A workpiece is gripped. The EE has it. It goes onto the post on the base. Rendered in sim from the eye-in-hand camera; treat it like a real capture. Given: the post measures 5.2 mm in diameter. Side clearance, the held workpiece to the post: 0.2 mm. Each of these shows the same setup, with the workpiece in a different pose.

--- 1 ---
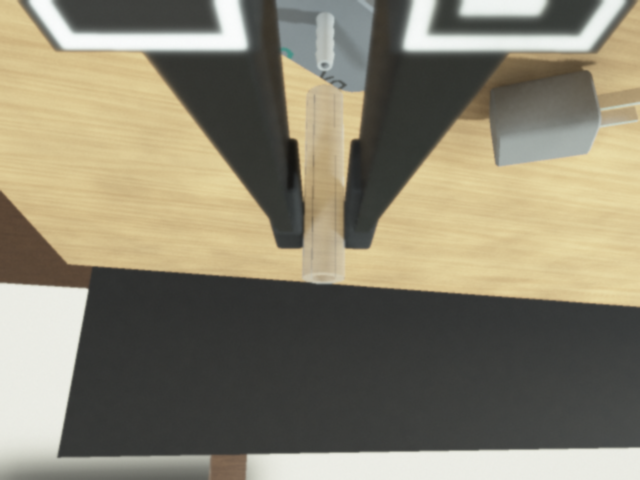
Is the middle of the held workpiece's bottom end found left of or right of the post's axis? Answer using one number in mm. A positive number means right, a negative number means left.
0.0
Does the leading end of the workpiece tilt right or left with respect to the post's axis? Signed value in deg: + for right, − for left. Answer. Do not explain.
0
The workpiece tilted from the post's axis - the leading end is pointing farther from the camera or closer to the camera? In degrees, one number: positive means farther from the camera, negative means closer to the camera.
0
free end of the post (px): (324, 65)

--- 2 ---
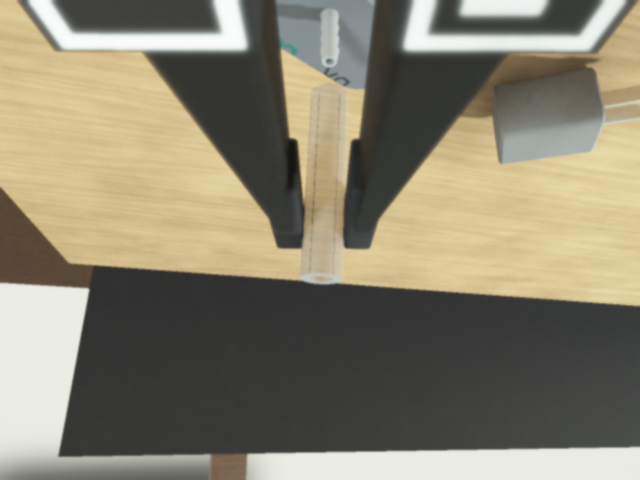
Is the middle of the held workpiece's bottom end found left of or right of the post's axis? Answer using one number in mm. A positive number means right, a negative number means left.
0.0
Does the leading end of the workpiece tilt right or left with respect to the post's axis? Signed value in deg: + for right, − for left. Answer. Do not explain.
2
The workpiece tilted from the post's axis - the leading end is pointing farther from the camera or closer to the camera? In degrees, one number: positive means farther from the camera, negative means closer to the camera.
-1
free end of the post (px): (329, 61)

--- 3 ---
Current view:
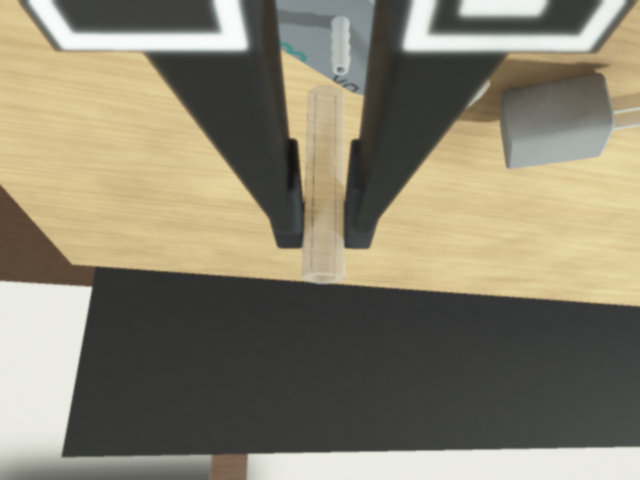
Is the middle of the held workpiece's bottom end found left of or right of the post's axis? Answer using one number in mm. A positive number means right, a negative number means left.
-4.1
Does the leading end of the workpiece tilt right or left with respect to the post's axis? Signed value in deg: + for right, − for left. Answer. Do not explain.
0
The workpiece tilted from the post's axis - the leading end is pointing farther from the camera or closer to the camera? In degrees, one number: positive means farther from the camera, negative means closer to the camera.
0
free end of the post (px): (340, 70)

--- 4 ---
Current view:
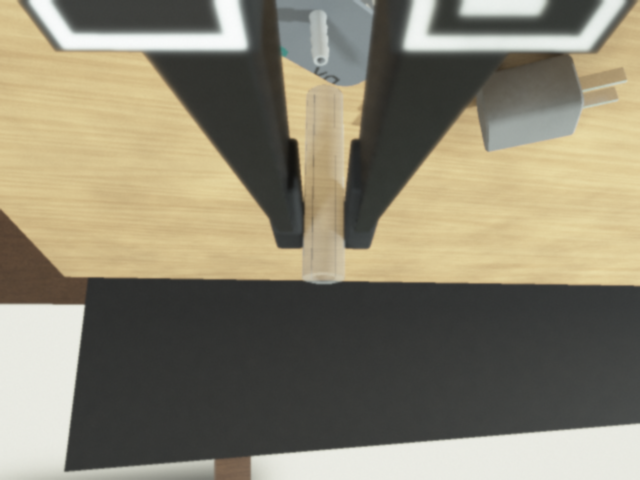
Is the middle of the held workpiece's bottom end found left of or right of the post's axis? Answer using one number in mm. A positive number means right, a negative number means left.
0.4
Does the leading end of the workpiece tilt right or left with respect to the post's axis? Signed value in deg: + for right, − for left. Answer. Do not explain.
4
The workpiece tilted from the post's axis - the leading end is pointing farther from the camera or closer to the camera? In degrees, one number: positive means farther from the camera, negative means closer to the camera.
0
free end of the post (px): (320, 60)

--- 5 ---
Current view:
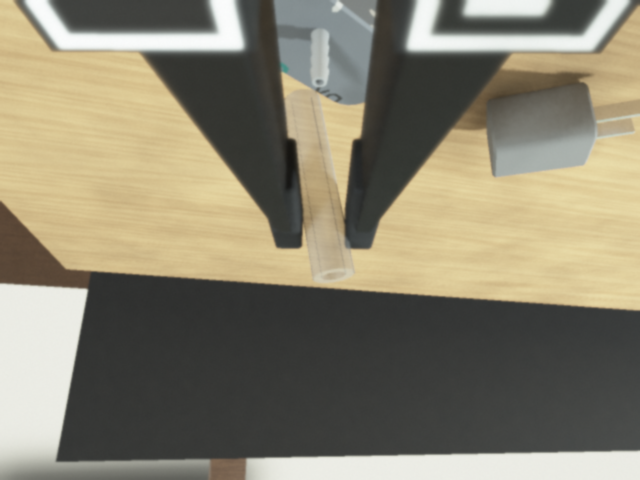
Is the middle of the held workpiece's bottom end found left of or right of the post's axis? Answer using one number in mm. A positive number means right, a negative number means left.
-4.8
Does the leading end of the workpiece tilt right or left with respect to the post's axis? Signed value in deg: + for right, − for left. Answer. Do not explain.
-10
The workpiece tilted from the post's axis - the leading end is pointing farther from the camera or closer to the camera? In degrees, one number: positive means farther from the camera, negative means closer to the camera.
3
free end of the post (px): (319, 82)

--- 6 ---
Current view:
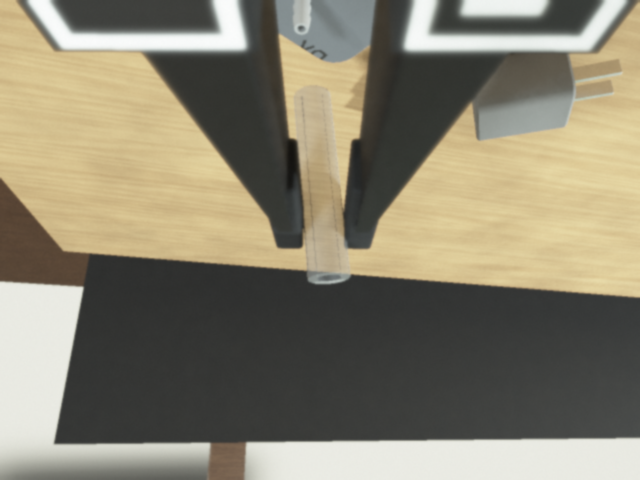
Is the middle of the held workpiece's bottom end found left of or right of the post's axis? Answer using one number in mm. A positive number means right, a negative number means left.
3.4
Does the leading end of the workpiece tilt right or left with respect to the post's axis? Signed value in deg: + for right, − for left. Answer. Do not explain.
-5
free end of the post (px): (301, 29)

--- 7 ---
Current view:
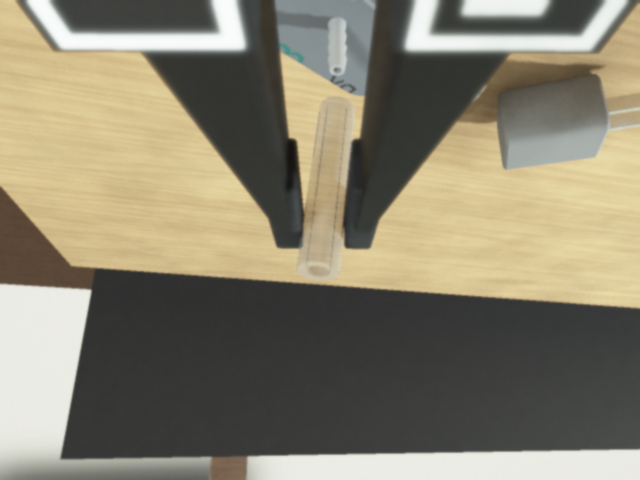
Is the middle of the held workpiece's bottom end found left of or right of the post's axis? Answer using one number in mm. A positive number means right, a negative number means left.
-0.2
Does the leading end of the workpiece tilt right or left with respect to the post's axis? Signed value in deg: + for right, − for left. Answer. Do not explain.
5
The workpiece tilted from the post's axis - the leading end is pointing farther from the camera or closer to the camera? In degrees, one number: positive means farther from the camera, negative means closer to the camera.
9
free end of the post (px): (337, 70)

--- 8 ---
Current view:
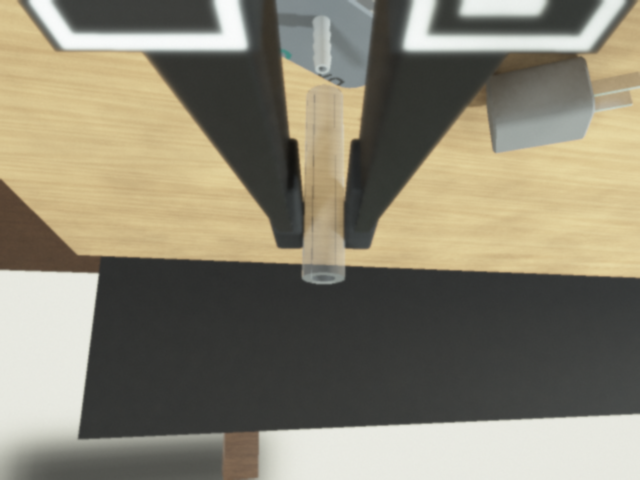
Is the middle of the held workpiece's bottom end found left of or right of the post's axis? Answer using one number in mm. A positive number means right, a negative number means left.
0.4
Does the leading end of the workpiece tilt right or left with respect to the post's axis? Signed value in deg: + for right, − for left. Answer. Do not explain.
1
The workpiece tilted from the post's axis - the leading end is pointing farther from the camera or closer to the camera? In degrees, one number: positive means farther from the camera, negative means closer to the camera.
3
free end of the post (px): (322, 69)
